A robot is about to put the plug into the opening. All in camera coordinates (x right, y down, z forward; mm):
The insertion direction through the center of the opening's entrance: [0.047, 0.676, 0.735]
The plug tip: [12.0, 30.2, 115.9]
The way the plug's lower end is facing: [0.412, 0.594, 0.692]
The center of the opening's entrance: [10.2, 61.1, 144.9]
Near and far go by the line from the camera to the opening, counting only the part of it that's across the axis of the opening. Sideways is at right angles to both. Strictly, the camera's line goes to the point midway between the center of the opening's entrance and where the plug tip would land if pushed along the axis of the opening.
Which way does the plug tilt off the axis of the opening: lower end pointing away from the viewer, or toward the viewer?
away
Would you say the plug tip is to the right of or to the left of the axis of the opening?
right
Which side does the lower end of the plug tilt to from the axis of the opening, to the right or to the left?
right
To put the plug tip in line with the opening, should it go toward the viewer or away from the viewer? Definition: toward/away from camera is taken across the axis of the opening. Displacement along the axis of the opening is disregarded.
toward
